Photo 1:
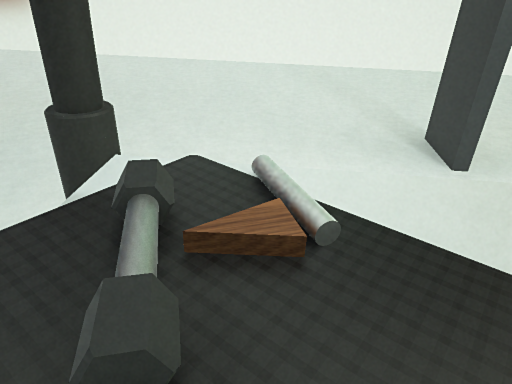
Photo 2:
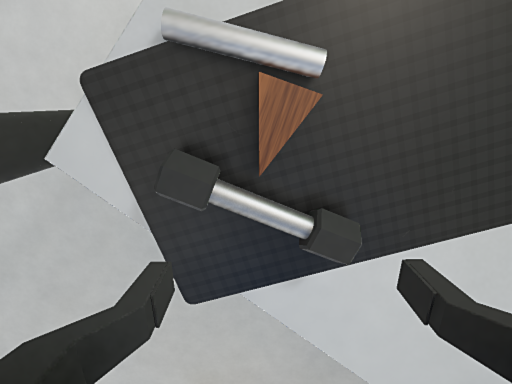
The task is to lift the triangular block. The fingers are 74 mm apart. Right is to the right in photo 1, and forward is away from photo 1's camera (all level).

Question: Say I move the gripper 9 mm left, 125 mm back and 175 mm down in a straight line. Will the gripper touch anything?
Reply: Yes.
